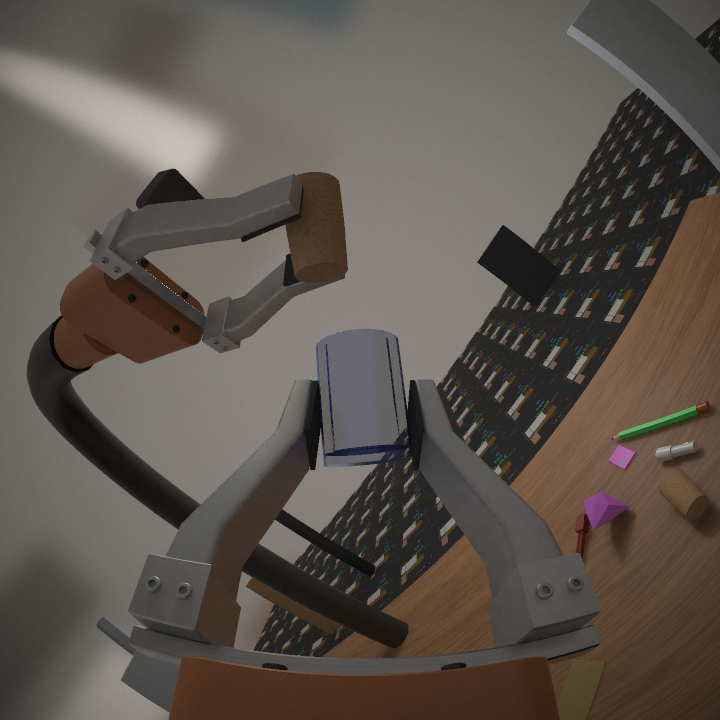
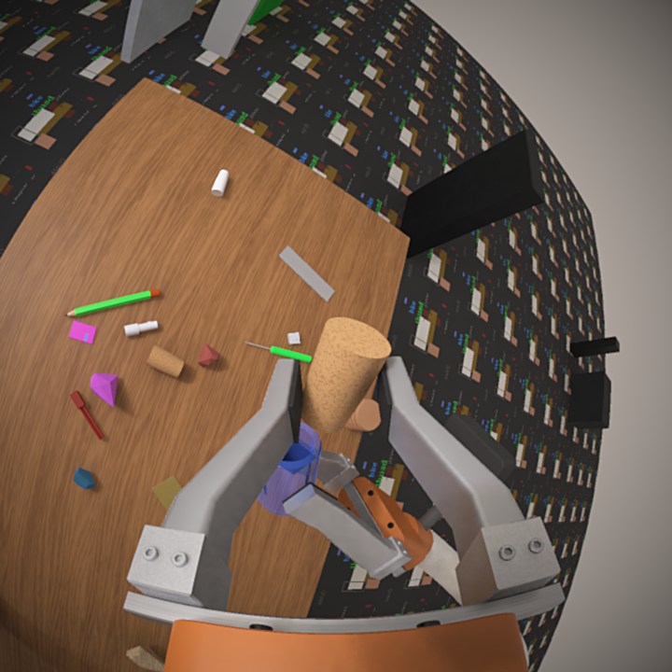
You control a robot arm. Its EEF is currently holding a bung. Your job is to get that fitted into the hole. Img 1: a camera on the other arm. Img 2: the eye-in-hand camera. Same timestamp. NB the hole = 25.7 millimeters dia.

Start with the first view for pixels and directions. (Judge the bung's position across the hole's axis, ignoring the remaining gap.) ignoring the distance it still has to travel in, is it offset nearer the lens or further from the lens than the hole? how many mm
nearer the lens, 9.9 mm

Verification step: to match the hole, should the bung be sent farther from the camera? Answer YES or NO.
YES

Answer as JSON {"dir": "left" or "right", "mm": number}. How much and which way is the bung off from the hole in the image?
{"dir": "left", "mm": 12.3}

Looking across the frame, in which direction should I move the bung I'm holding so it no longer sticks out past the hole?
To the right.

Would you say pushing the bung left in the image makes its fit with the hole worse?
Yes

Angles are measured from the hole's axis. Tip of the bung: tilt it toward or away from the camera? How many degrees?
Toward, 11°

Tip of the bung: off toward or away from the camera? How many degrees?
Away, 11°

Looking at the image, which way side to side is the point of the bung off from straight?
Right

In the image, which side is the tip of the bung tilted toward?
Right
